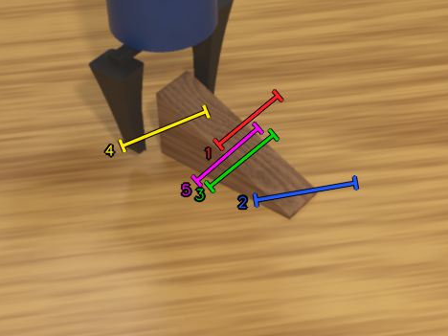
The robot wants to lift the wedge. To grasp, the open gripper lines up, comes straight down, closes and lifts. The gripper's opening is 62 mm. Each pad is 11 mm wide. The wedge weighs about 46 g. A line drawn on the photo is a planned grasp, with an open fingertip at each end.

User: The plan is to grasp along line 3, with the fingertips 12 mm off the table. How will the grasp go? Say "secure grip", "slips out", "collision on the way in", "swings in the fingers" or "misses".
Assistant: secure grip
